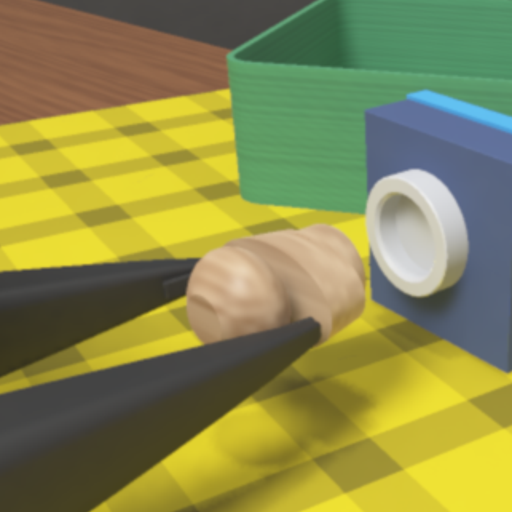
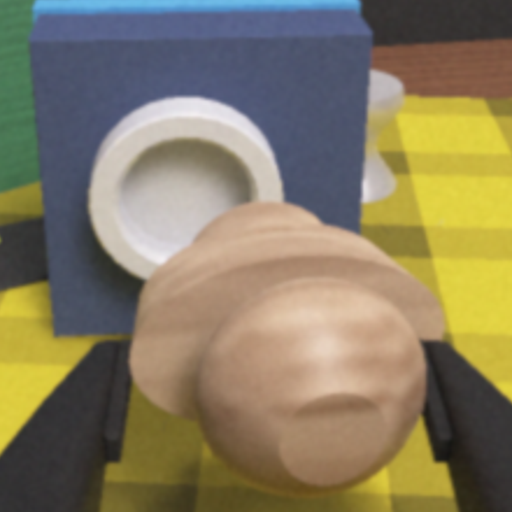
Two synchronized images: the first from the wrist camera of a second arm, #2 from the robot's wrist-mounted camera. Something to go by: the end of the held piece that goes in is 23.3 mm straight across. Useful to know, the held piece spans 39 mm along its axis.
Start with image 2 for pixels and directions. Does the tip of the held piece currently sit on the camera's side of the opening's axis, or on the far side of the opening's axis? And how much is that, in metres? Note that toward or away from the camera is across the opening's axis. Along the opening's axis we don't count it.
Camera's side, 0.0028 m

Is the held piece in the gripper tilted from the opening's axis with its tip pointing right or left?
Left

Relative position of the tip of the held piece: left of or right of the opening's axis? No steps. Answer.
Right

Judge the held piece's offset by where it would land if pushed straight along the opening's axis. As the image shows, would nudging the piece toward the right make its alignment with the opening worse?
Yes
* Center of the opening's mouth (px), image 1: [403, 237]
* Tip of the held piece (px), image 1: [333, 268]
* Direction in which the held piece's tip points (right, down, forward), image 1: [0.64, -0.34, 0.69]
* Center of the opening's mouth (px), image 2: [186, 204]
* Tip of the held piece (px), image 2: [258, 271]
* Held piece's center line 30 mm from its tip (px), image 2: [312, 391]
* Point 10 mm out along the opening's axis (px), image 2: [188, 230]
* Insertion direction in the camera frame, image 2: [-0.07, -0.40, 0.91]
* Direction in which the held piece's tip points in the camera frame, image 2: [-0.19, -0.37, 0.91]
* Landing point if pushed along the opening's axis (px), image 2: [240, 182]
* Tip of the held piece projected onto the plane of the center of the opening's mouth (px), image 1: [427, 235]

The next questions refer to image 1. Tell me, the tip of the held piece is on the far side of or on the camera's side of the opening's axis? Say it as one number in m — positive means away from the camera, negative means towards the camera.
-0.0102

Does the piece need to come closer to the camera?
No.
